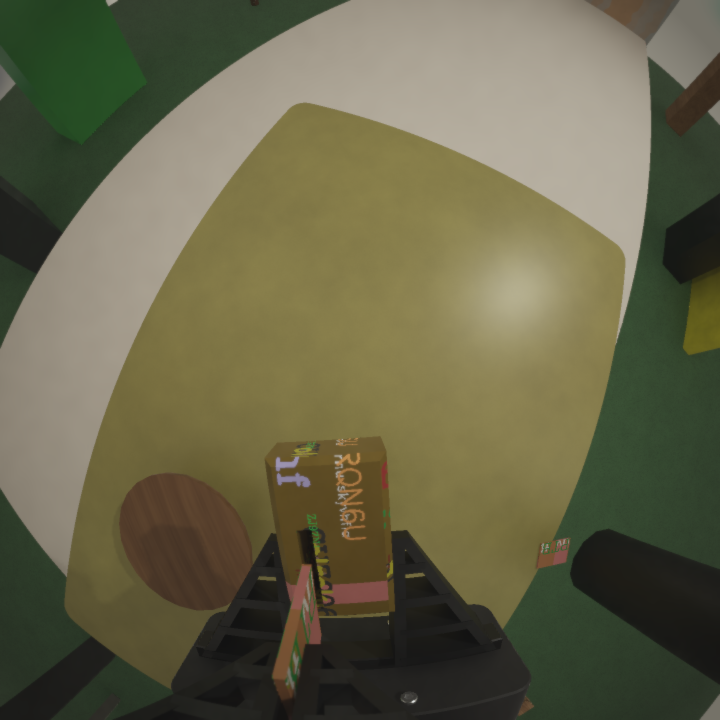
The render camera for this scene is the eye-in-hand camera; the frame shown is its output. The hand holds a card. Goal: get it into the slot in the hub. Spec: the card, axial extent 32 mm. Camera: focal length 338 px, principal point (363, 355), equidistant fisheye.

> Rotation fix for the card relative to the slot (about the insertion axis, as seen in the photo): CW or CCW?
CCW

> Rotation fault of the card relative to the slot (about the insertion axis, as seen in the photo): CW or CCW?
CW

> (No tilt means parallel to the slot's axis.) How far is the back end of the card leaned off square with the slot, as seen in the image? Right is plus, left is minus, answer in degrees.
-2°

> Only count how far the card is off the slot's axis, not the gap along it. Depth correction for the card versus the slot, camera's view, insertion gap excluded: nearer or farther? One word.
nearer

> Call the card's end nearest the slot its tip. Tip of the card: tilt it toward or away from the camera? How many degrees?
Away, 2°

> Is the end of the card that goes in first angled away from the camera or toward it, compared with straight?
toward
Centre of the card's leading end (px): (312, 602)
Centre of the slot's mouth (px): (310, 572)
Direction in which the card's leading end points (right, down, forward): [-0.01, -0.02, 1.00]
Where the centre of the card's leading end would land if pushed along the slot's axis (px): (314, 585)
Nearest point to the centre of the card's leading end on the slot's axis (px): (308, 589)
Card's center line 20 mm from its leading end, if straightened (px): (303, 664)
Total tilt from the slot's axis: 2°
